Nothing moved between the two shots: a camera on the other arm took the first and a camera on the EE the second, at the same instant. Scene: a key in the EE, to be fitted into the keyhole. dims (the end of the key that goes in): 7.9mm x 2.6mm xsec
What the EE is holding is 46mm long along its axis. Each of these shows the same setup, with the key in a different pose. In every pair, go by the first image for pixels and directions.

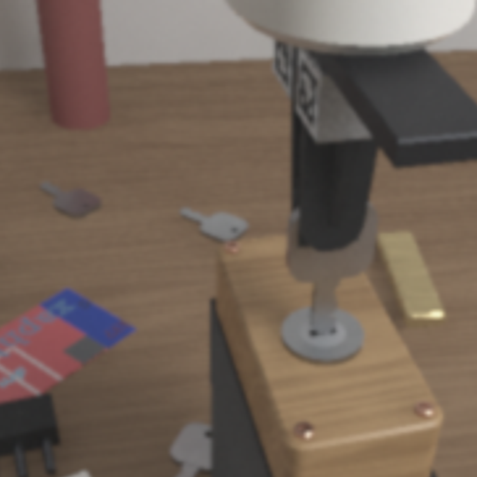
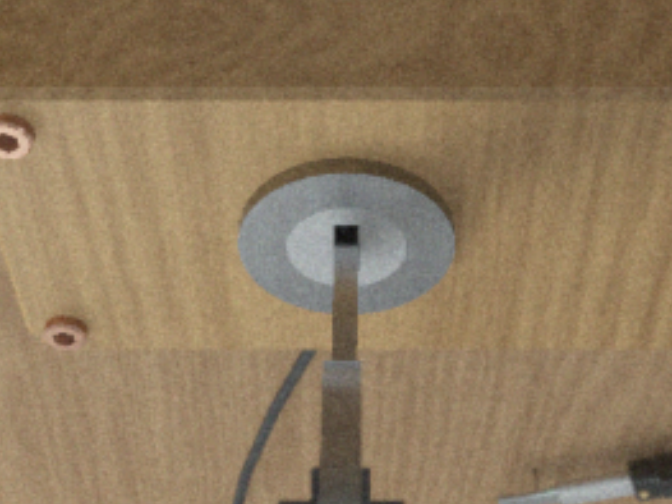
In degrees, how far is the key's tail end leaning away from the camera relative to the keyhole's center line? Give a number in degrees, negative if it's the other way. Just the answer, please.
0
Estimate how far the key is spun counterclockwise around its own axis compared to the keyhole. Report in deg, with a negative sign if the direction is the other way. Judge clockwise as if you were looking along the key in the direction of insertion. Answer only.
0
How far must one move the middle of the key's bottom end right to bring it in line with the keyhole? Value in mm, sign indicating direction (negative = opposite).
0.0
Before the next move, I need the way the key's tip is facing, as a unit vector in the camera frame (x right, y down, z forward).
[-0.06, 0.77, 0.64]
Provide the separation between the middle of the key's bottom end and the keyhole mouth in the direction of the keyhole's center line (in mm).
0.1 mm

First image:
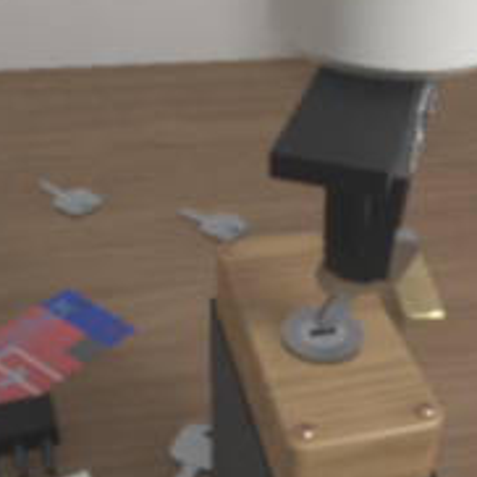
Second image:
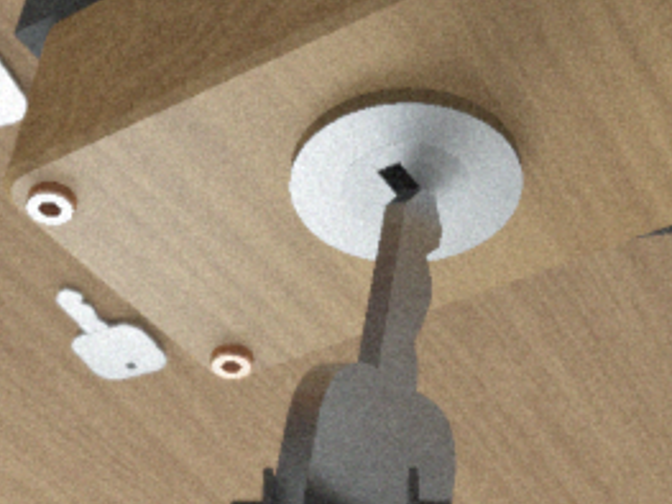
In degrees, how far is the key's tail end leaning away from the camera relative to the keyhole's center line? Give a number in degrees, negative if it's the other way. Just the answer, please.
-14
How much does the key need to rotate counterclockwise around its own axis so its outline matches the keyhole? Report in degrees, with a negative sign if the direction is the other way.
-1
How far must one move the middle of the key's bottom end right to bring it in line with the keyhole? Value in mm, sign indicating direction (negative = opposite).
-0.1
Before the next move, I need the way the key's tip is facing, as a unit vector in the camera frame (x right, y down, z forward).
[-0.33, 0.54, 0.77]
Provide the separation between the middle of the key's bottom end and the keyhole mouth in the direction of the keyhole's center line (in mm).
0.8 mm

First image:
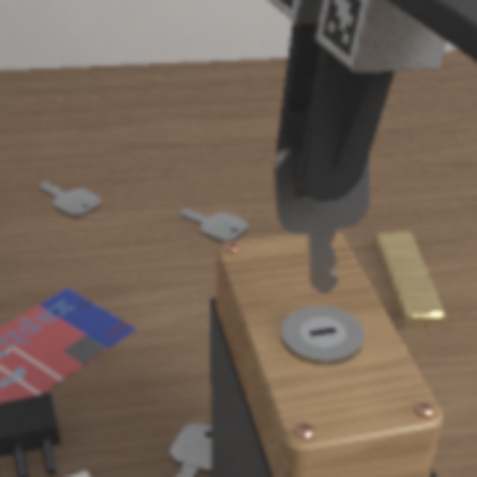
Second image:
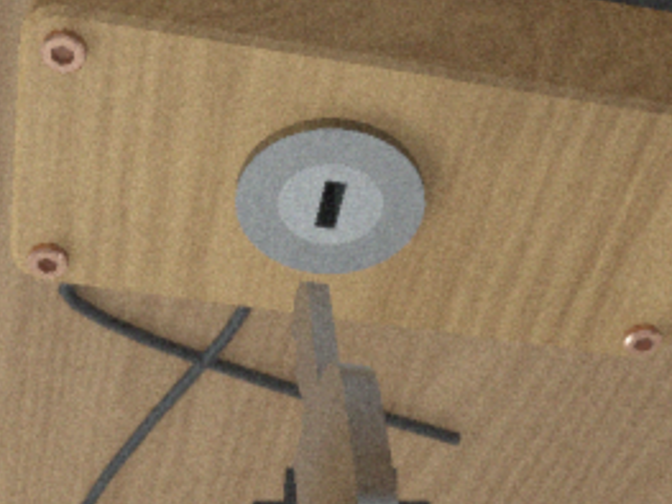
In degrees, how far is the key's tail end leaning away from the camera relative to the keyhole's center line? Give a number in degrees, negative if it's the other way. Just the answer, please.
2
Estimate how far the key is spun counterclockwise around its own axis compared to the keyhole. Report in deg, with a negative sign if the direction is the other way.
-3
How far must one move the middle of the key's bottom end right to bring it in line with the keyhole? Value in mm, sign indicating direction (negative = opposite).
0.7
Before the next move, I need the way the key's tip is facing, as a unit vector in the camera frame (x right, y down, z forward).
[0.04, 0.80, 0.60]
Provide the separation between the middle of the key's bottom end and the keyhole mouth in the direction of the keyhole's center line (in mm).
18.6 mm
